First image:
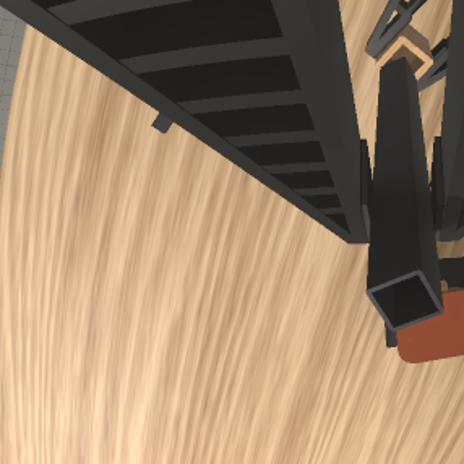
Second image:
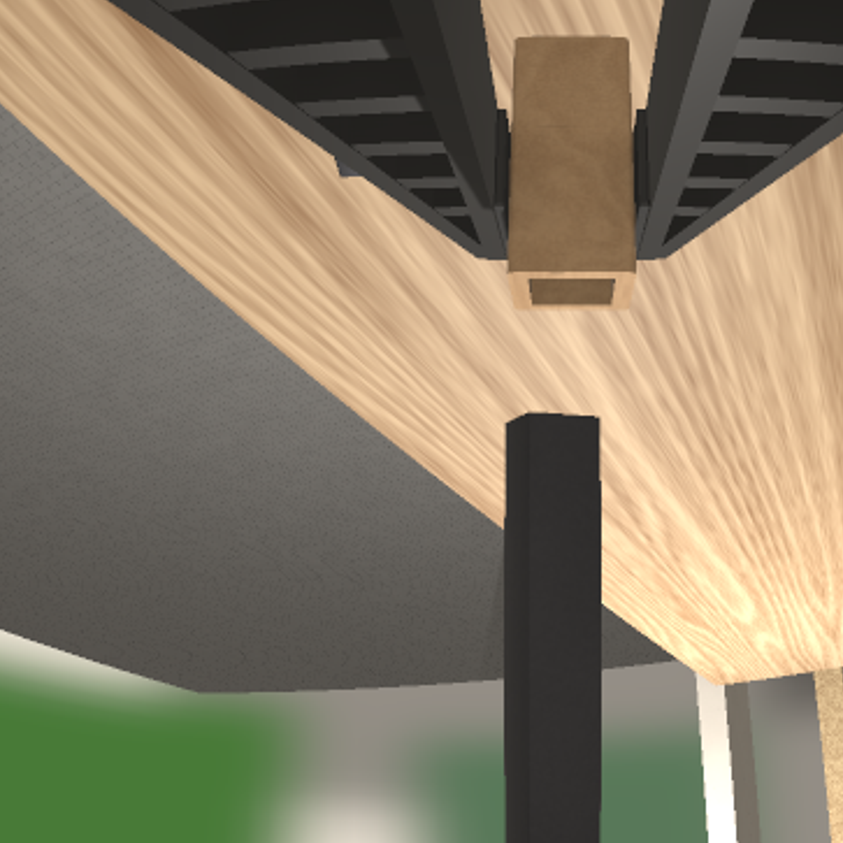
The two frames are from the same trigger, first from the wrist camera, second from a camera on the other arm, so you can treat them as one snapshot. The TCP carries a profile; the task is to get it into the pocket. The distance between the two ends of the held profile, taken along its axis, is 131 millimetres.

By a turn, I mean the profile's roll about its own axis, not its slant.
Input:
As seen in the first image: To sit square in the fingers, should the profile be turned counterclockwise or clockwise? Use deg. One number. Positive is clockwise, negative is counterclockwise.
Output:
24

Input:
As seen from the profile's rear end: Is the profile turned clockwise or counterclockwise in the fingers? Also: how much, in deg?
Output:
counterclockwise, 24°

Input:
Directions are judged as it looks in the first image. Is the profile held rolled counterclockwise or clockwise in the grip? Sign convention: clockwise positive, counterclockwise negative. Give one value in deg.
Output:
-24

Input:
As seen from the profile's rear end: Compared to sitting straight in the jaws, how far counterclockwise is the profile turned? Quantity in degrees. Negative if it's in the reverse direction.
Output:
24
